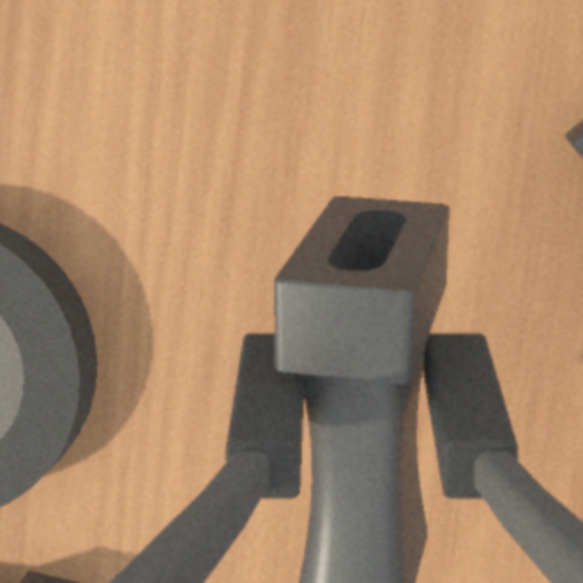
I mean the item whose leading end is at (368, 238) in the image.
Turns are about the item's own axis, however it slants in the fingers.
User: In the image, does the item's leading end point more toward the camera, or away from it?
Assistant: Toward

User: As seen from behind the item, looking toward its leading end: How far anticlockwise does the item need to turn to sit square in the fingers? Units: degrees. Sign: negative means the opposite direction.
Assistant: -13
